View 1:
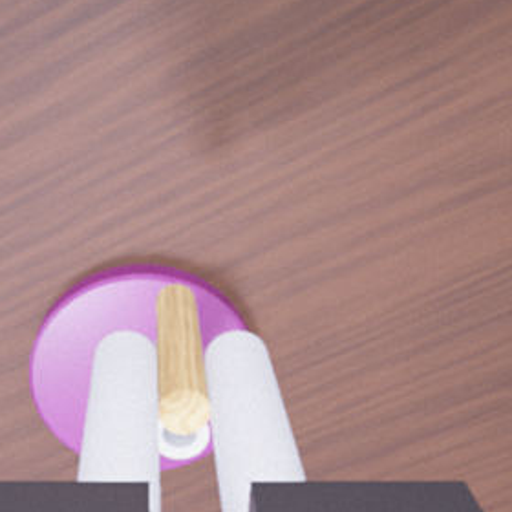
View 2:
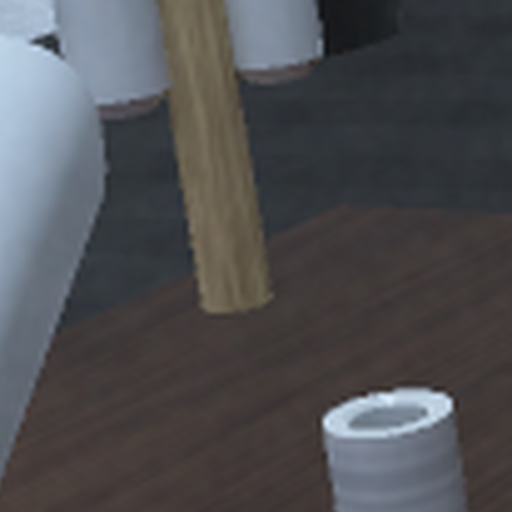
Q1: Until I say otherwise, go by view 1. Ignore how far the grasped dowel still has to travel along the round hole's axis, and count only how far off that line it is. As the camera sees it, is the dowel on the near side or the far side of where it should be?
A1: the near side

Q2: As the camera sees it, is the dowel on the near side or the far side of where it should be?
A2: the near side

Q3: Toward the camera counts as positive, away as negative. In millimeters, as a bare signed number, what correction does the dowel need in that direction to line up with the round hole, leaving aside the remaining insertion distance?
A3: -30.0
